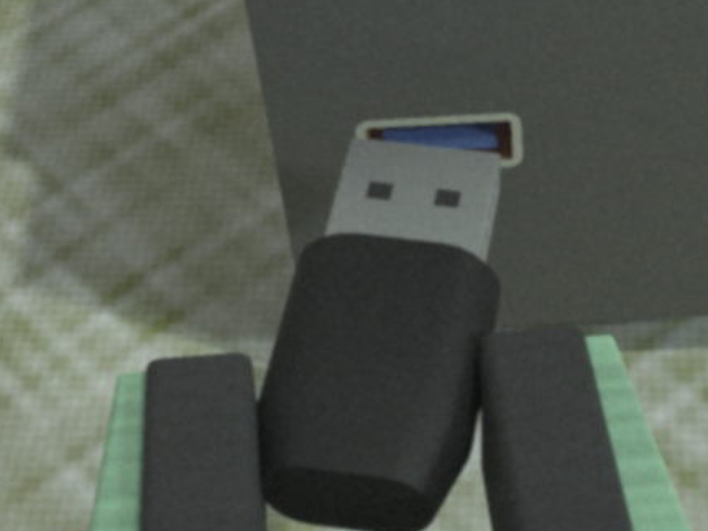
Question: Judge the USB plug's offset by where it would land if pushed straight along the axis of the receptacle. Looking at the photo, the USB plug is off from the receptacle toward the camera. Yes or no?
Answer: Yes
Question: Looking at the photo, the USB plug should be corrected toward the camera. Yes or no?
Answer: No
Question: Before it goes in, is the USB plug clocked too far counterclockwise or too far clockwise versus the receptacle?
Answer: clockwise
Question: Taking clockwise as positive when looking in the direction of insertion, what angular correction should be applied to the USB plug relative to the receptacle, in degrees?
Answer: -4°
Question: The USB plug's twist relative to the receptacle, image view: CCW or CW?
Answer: CW
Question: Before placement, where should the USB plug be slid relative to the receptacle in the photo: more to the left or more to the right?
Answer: It should be slid more to the right.
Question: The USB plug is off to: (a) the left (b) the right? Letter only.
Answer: a
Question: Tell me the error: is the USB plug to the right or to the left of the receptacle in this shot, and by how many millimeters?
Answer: To the left, 1.2 millimeters
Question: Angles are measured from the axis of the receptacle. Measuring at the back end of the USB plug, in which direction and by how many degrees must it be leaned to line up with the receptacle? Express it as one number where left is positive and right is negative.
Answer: -10°
